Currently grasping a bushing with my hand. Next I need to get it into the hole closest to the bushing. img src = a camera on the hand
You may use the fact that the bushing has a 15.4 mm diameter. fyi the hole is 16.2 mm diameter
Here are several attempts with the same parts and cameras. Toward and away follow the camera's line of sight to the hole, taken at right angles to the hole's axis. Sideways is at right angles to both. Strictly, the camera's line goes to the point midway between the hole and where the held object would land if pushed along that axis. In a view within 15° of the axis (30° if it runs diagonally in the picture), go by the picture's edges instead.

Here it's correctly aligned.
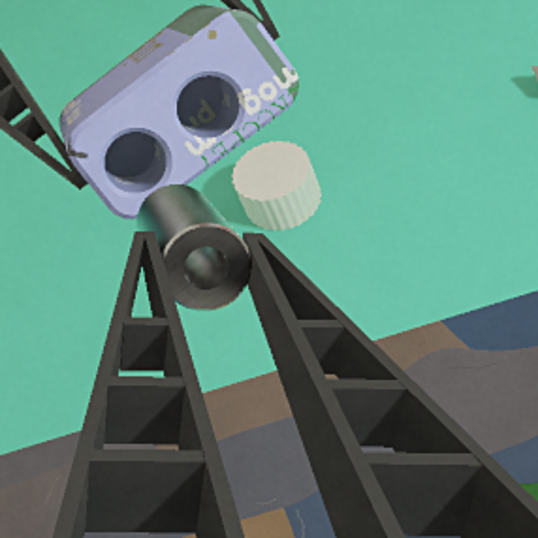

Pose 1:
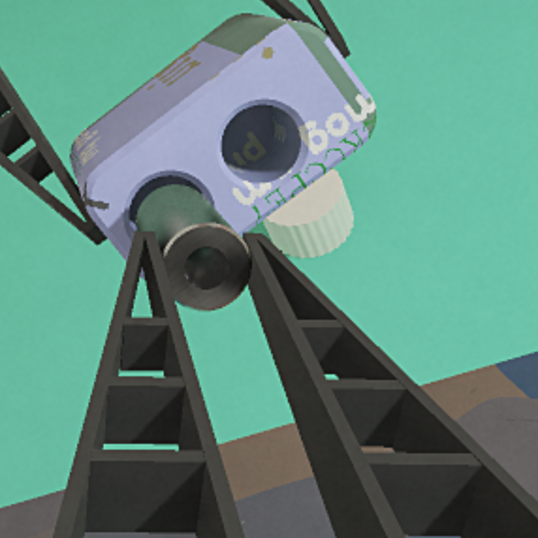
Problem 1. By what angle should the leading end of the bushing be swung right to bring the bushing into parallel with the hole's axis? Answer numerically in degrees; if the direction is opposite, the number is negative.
0
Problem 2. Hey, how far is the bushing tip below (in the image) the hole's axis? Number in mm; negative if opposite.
-0.1
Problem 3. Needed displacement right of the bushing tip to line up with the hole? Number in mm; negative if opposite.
0.0
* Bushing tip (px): (174,222)
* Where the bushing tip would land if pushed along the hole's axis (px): (169,215)

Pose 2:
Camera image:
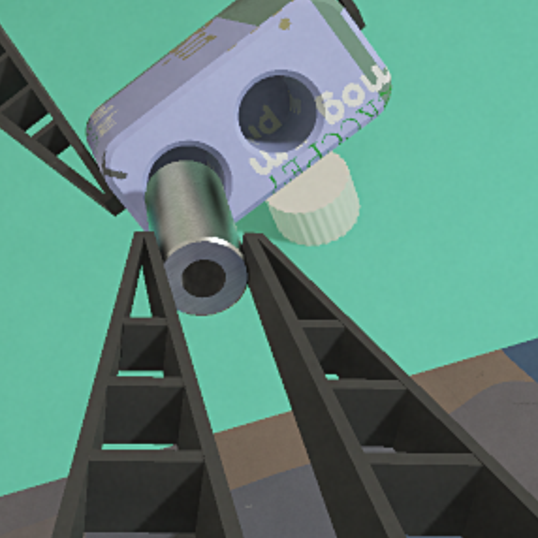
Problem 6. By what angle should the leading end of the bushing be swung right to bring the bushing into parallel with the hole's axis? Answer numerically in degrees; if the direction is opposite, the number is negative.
-3
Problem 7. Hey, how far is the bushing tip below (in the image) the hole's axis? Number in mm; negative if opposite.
0.0
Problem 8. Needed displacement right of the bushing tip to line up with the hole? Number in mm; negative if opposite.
+2.4
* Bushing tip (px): (184,196)
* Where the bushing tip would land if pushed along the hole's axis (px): (175,185)

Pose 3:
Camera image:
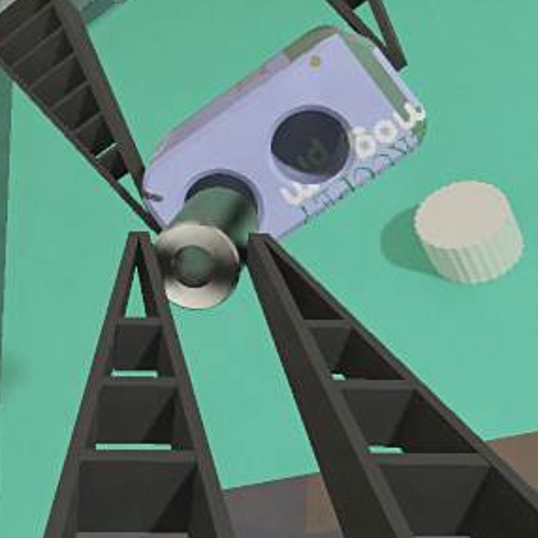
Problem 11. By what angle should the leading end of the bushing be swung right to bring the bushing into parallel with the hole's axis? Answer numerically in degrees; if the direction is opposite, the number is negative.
-7
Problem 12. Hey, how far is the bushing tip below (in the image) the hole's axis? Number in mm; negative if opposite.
-2.1
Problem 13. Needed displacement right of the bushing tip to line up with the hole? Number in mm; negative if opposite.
0.0
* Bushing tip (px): (219,226)
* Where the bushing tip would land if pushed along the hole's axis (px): (220,201)

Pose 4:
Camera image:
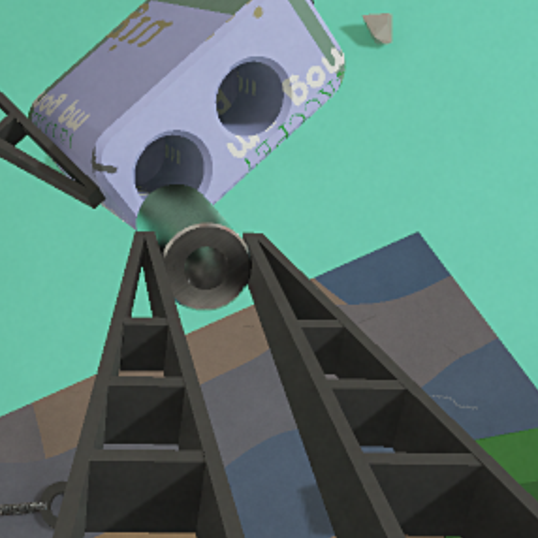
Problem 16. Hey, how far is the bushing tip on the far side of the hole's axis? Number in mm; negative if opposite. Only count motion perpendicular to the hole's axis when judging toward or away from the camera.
-1.0
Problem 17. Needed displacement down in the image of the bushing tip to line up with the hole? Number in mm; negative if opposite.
-8.1
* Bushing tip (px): (175,222)
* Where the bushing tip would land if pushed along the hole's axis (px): (148,205)

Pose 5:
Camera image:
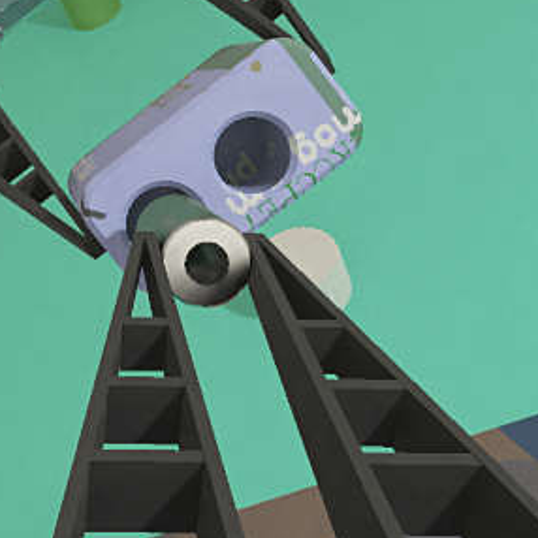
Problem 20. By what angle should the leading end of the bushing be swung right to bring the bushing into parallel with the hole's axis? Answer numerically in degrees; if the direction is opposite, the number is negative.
0
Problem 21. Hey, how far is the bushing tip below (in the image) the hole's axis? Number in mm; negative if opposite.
0.0
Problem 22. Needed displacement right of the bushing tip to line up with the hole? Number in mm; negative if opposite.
0.0
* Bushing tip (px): (174,233)
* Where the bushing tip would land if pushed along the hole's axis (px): (165,225)

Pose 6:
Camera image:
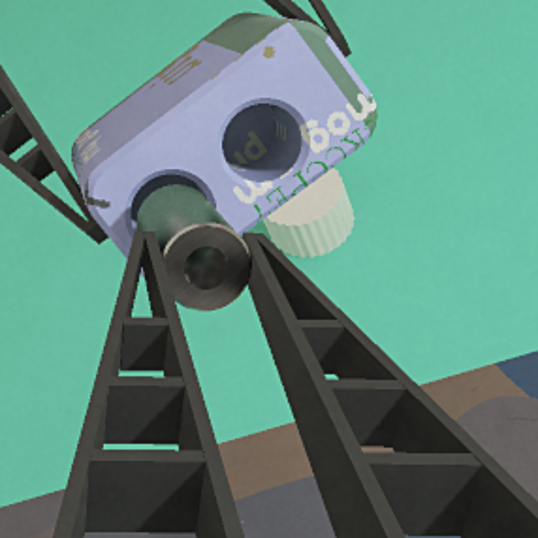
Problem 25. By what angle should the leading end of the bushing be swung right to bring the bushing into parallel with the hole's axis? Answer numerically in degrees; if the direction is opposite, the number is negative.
0
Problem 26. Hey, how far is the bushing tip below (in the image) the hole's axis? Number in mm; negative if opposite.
+0.1
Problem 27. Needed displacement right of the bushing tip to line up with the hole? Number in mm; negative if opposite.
+0.2
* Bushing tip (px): (175,222)
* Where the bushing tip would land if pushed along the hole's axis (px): (170,214)

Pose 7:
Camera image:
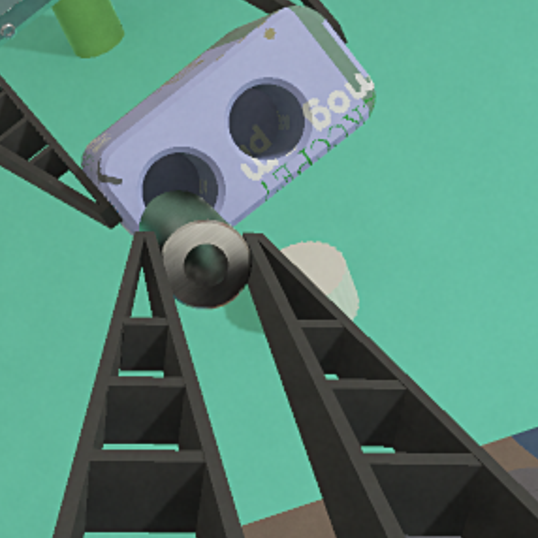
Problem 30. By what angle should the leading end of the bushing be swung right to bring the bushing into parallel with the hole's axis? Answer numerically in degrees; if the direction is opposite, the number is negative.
-1
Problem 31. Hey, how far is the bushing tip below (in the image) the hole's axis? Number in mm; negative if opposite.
+6.6
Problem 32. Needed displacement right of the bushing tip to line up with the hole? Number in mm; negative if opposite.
+2.9
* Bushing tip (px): (177,228)
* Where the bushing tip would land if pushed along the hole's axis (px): (167,222)
